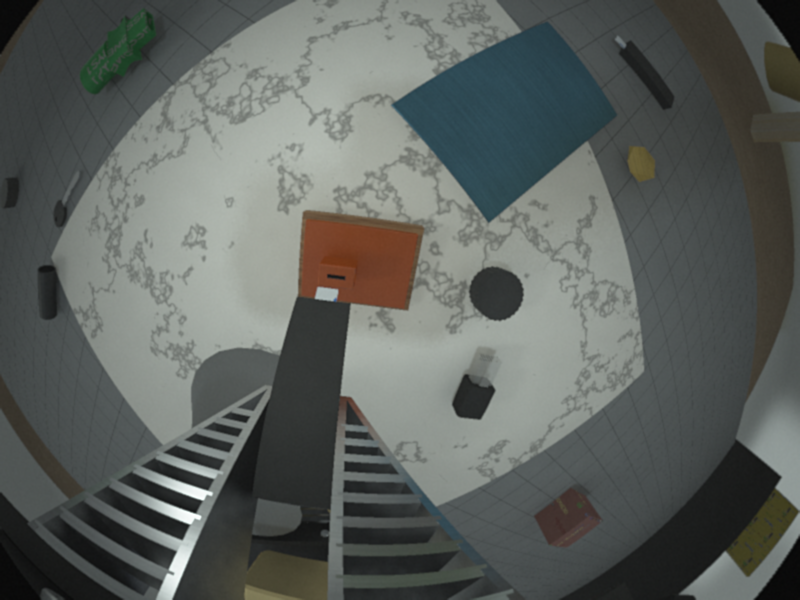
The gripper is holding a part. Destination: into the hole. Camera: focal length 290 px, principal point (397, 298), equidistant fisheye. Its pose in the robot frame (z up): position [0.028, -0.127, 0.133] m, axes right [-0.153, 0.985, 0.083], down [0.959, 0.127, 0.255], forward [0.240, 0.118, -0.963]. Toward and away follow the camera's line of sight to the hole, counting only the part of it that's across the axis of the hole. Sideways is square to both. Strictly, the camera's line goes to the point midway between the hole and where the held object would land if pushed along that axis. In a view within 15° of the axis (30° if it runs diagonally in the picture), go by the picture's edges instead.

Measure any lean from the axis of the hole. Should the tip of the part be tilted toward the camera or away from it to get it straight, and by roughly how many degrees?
Away from the camera, 21°
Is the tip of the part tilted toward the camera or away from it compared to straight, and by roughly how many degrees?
Toward the camera, 21°
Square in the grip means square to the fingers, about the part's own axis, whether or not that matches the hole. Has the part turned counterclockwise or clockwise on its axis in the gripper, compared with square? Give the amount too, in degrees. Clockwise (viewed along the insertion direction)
0°
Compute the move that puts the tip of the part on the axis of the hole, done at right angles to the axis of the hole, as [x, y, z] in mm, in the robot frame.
[3.6, 0.0, -0.6]
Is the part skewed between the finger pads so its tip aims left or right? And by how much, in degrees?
0°
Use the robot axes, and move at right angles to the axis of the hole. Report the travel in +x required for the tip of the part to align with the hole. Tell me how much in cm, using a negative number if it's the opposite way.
0.36
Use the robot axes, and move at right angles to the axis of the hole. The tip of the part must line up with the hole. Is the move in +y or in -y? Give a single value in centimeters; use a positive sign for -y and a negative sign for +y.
0.00
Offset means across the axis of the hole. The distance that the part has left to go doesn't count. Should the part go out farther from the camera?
Yes
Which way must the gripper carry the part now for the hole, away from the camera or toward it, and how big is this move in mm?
Away from the camera, 3.5 mm.
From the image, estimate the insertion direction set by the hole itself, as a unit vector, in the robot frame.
[-0.16, 0.00, -0.99]
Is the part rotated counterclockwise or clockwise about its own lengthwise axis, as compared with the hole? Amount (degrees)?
Clockwise, 1°
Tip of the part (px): (328, 289)
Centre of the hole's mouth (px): (336, 277)
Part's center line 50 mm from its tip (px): (300, 445)
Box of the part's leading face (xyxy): [317, 286, 338, 291]
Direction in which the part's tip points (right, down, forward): [-0.01, -0.72, 0.69]
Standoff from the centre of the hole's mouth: 2.19 cm
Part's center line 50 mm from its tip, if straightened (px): (285, 396)
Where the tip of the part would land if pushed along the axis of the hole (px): (337, 268)
